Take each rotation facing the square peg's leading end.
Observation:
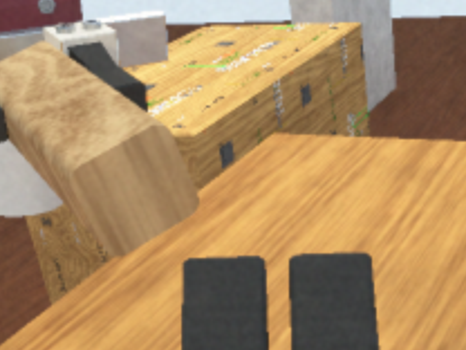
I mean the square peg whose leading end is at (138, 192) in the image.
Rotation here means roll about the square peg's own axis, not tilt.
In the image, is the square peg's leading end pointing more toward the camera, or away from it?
toward
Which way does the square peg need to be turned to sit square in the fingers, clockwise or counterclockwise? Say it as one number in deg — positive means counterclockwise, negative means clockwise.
-18
